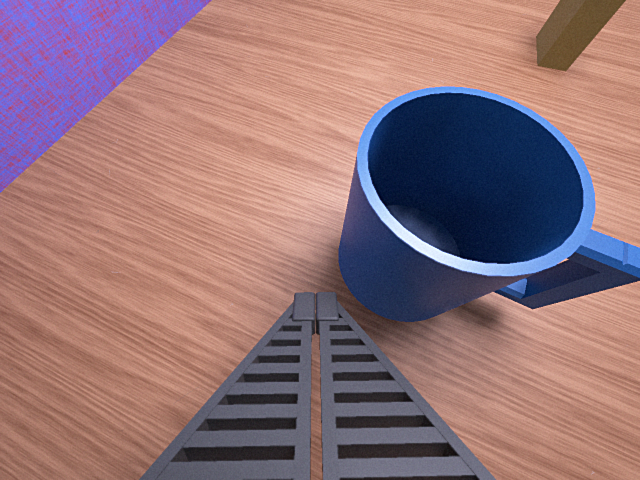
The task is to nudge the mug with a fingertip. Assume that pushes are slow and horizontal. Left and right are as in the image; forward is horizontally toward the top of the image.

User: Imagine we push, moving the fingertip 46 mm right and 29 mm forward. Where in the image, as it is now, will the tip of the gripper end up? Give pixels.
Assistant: [420, 234]

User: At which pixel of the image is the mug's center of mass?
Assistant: [433, 235]

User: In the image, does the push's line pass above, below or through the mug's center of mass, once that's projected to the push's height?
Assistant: Through it

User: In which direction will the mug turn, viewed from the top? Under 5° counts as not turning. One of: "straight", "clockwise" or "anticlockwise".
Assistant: straight
